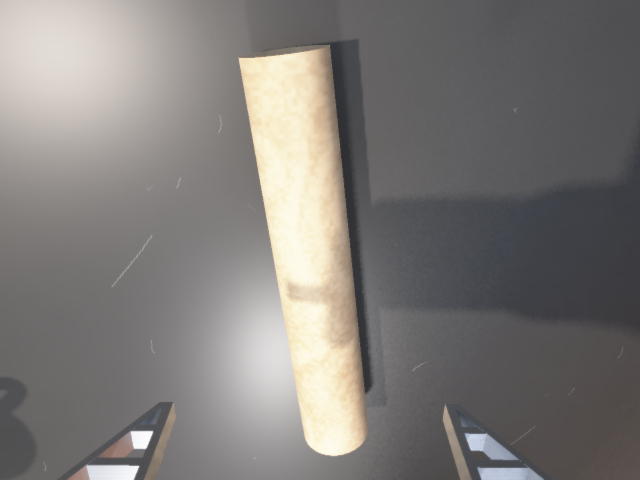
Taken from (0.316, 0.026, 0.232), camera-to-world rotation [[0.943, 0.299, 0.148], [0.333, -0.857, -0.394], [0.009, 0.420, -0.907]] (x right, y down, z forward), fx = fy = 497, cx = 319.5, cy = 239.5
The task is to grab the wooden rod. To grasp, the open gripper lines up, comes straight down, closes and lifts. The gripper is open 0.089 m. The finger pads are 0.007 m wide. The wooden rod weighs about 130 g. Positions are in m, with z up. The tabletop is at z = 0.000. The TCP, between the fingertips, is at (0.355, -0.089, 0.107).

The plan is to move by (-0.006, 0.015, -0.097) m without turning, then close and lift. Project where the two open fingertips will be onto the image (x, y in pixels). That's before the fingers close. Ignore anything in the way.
(218, 240) and (398, 243)

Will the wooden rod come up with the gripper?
Yes.
